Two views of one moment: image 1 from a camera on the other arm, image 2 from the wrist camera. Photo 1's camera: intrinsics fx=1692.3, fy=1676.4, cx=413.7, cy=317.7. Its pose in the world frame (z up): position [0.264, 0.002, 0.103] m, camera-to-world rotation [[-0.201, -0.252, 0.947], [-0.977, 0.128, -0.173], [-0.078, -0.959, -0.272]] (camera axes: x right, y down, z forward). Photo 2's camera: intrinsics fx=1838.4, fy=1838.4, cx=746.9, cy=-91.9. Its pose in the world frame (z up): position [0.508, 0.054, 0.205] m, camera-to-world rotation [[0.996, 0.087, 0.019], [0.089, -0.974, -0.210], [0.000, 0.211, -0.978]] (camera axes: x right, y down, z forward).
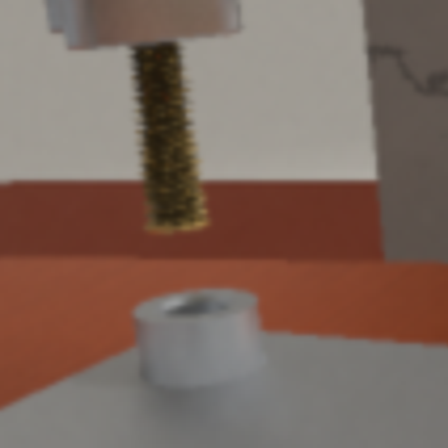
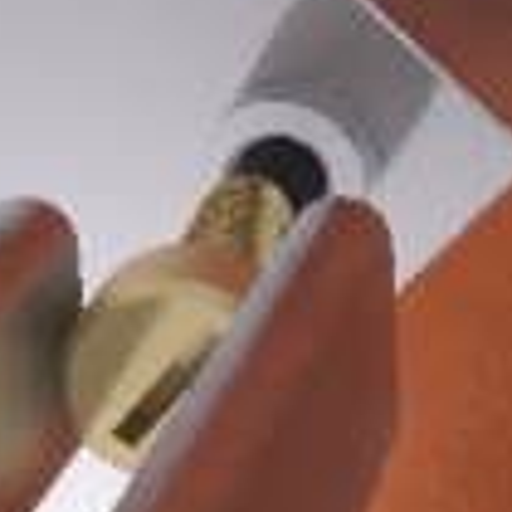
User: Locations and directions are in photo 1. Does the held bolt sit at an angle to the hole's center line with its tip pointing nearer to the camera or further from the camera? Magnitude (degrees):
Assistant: 5° nearer
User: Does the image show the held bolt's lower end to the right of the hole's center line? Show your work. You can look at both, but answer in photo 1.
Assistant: Tip at (177, 227), hole at (195, 305)
Gap along the axis ≈ 10.3 mm
Pushed straight in, it lands at (187, 306)
Its miss has a component of 7.7 px to the left
Scale that way ≈ 8.02 px/mm
Offset = 7.7 / 8.02 = 1.0 mm
Answer: no
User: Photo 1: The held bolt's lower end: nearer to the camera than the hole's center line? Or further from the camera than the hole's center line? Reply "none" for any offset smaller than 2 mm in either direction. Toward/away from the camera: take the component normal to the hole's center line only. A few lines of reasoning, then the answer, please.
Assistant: Photo 1: tip at (177, 227), hole at (195, 305)
Photo 2: tip at (245, 217), hole at (277, 184)
Let g be the gap along the axis, d the offset away from photo 1's camera, and s the offset to the right in photo 1
s ≈ -1.0 mm
In photo 1 it looks 10.0 mm out along the axis: 0.97 g + 0.25 d = 10.0
In photo 2 it looks -0.6 mm across the axis (right is positive): 0.88 d + 0.47 s = -0.6
Solving: g = 10.3 mm, d = -0.1 mm
Answer: none
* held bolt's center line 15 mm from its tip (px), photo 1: (162, 107)
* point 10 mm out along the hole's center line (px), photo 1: (185, 228)
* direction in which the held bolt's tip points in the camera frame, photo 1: [0.10, 0.98, 0.18]
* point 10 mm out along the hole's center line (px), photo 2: (248, 226)
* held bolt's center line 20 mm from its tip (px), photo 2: (199, 319)
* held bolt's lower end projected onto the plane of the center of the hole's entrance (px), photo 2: (276, 174)
